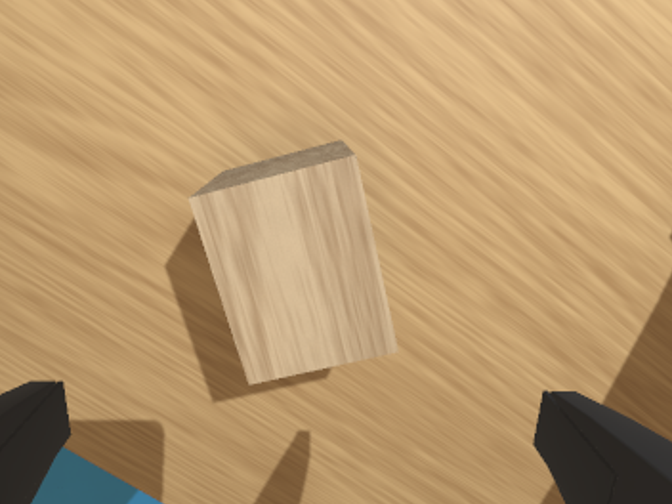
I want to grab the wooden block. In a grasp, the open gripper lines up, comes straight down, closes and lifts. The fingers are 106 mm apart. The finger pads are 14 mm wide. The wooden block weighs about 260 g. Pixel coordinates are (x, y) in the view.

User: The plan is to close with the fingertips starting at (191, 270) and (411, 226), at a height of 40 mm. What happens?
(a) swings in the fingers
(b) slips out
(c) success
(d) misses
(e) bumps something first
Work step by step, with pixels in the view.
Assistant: Way in: clear.
The fingers overlap it by 45 mm from their tips.
Width at the pads: 64 mm
Once gripped, the pads press on it head-on.
Weight: about 260 g
Center of mass: (299, 250), 3 mm horizontally from the middle of where it's gripped
The pads can hold that.
Answer: c
